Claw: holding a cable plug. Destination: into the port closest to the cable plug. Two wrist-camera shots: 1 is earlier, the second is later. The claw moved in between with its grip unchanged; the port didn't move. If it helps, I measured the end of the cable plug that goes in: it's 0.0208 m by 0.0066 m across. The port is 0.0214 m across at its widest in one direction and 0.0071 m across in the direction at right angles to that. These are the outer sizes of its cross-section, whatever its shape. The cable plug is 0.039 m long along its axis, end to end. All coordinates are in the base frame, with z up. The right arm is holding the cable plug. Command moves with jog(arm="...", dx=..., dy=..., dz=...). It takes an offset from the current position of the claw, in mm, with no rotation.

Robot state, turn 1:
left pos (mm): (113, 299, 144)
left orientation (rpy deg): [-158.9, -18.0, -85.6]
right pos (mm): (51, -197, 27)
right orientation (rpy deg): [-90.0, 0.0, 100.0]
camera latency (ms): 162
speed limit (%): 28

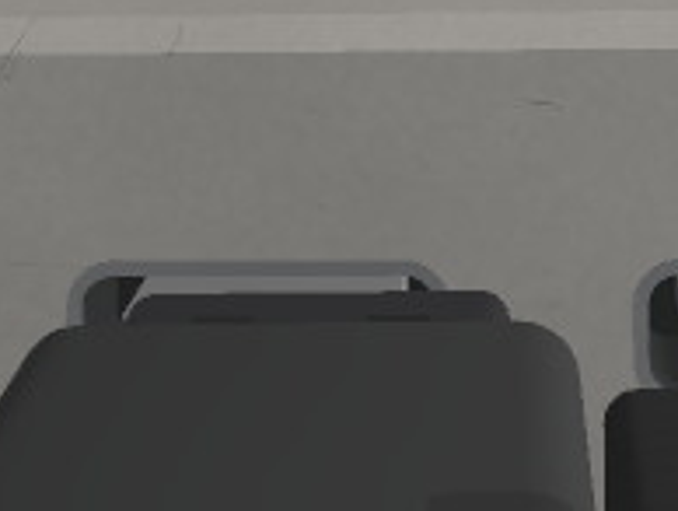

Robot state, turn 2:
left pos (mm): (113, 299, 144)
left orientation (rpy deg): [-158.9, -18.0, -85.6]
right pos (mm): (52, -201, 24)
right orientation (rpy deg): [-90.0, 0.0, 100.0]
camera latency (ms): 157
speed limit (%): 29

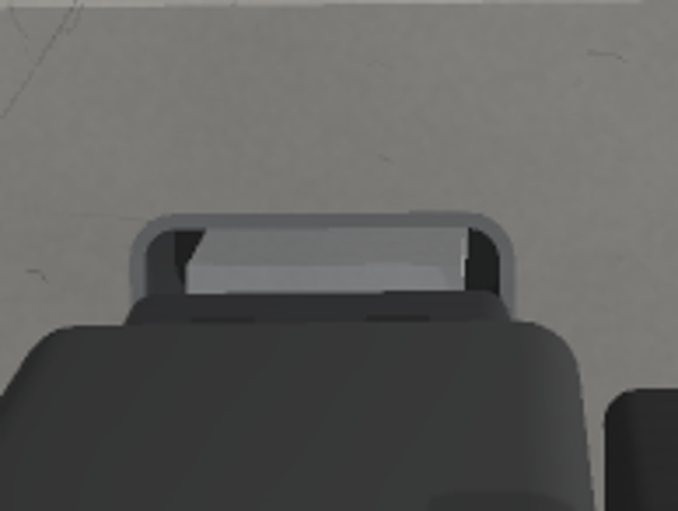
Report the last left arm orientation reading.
[-158.9, -18.0, -85.6]
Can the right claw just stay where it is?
jog(arm="right", dx=0, dy=0, dz=0)
